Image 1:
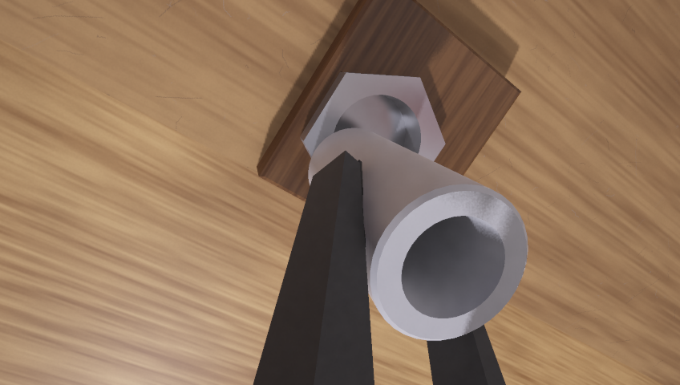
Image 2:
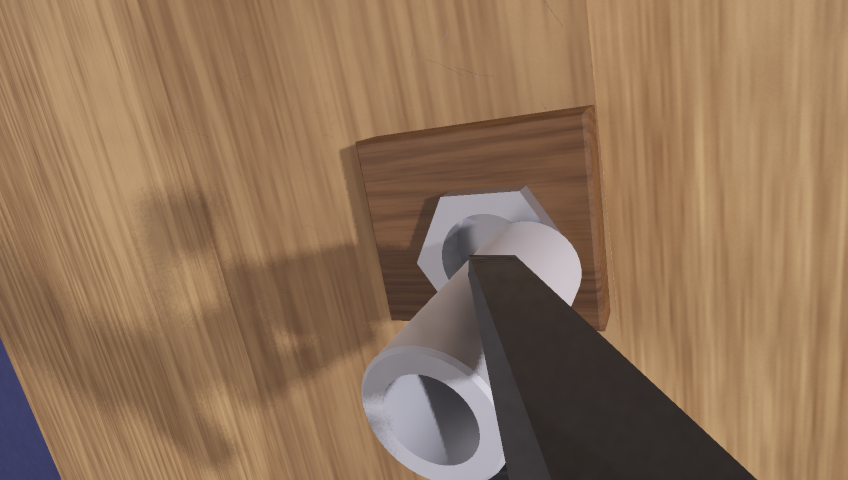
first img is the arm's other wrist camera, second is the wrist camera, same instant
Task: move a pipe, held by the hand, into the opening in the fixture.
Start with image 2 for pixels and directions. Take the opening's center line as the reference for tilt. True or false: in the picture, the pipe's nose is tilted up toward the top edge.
True

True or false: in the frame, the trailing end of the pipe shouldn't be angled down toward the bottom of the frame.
True

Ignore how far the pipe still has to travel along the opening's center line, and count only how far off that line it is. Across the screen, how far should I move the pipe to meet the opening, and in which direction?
16 mm to the left

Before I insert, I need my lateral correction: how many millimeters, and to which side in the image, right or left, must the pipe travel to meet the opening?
16 mm, left

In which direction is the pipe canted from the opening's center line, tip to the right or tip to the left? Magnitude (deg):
0.0°
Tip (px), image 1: (352, 172)
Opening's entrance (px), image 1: (377, 142)
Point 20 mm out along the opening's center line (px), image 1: (395, 153)
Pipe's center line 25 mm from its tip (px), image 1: (370, 189)
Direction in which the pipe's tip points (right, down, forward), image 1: [-0.22, -0.28, 0.93]
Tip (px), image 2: (529, 269)
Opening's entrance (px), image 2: (488, 262)
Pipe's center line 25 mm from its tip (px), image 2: (509, 299)
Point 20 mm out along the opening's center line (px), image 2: (469, 282)
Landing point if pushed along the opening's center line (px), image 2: (530, 268)
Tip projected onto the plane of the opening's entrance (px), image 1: (352, 172)

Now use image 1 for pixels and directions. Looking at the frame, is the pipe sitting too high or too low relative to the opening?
Too low
